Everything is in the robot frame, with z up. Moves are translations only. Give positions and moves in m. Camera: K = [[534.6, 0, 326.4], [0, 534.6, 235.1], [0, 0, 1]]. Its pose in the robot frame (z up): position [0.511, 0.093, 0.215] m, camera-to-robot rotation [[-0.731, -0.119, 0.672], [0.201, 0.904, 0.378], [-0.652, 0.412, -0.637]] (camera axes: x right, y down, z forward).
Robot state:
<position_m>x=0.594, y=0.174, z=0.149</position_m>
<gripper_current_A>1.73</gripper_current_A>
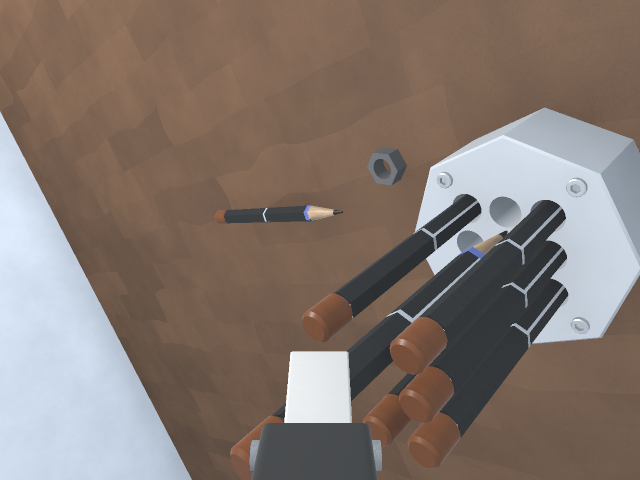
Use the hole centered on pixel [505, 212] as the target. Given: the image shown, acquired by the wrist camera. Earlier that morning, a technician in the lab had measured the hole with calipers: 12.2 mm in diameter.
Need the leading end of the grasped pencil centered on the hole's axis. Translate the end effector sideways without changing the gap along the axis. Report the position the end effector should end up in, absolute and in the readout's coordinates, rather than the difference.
x=0.598, y=0.170, z=0.149
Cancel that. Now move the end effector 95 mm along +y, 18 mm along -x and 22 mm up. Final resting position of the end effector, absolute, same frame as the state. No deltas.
x=0.576, y=0.269, z=0.171
